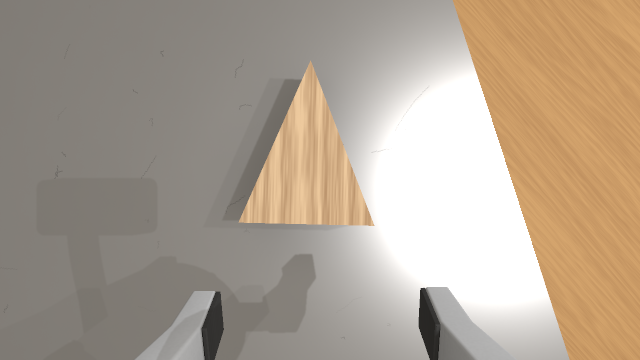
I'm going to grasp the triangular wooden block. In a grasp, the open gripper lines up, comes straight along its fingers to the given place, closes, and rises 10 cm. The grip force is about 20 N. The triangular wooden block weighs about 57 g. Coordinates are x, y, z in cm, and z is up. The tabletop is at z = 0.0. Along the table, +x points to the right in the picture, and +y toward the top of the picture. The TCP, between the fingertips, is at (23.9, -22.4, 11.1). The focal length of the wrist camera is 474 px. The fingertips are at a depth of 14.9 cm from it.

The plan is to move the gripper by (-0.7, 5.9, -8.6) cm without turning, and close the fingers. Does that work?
Yes

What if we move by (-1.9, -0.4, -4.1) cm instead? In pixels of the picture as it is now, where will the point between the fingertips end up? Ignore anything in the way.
(272, 295)

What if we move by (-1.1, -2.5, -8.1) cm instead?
(297, 322)
